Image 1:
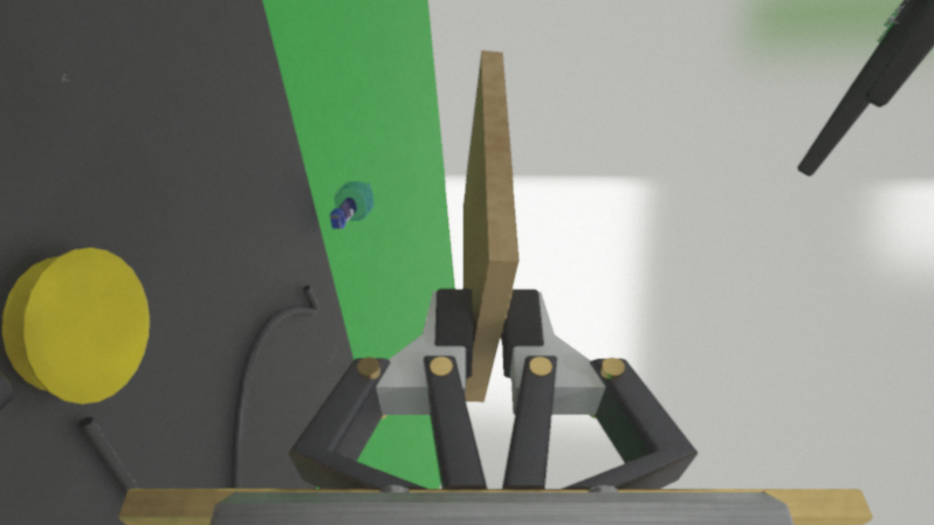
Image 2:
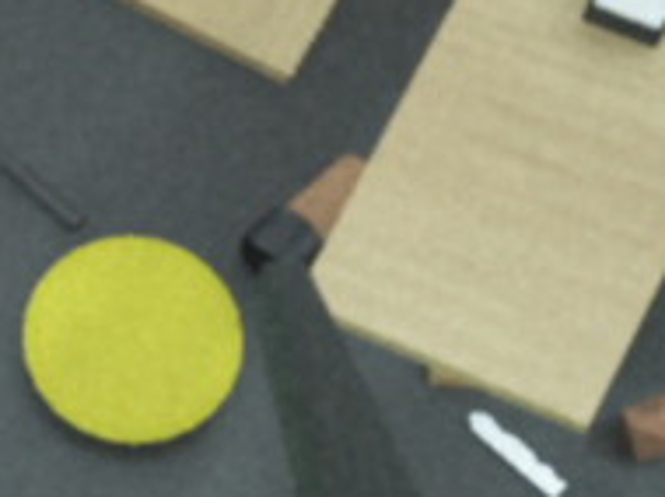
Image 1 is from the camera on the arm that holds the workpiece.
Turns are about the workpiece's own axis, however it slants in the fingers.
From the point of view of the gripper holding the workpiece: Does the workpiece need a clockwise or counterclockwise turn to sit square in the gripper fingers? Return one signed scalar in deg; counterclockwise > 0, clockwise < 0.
+5
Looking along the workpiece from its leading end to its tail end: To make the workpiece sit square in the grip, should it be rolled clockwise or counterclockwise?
Clockwise
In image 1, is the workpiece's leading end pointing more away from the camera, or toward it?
Away
